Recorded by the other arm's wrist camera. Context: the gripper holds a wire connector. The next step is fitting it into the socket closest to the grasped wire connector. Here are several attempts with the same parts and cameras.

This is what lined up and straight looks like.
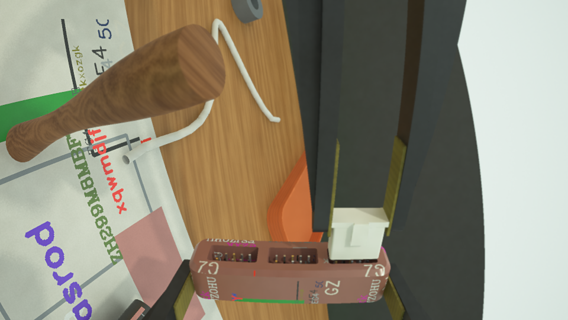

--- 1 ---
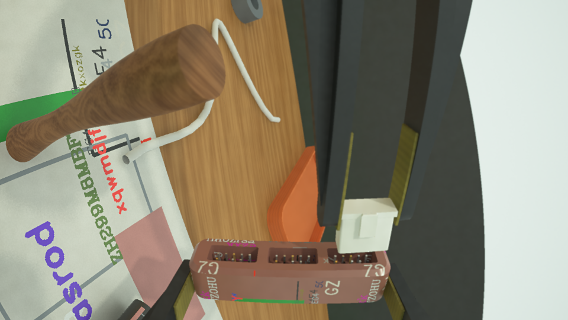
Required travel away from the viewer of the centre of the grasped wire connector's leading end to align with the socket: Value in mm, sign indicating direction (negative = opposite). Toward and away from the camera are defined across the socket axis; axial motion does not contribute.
0.6

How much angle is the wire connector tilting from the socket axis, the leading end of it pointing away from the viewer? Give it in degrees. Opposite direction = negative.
0

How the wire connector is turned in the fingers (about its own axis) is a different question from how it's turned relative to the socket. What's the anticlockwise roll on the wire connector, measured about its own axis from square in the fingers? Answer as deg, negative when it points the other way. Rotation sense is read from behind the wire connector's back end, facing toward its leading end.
-7

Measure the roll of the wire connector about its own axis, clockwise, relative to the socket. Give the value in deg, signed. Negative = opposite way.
-1
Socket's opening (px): [352, 255]
